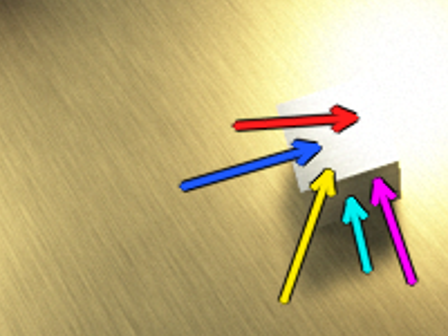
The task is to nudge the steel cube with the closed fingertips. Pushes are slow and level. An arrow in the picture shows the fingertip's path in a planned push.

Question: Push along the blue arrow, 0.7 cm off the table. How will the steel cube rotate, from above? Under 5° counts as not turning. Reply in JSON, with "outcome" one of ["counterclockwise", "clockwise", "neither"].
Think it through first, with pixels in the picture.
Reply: The push goes from (183, 186) to (315, 147).
In the picture, it goes mostly right.
The center of mass is at (340, 153). Projected to the push's height, it's at (342, 163).
The push's line passes above the center of mass.
Pushing right, above the center of mass, turns it clockwise.
Answer: {"outcome": "clockwise"}
